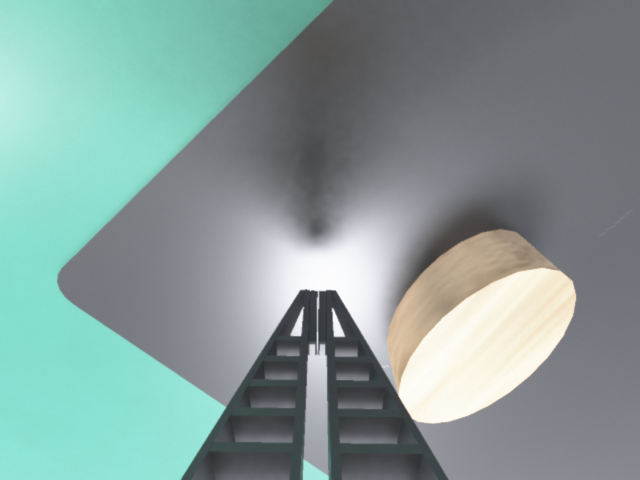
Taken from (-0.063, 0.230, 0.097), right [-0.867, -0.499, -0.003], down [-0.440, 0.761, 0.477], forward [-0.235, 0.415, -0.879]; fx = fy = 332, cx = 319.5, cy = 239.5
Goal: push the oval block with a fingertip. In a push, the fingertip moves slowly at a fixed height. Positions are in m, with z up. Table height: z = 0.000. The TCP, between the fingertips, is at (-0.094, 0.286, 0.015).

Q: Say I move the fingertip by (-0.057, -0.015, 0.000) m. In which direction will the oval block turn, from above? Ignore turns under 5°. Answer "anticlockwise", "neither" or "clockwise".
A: clockwise
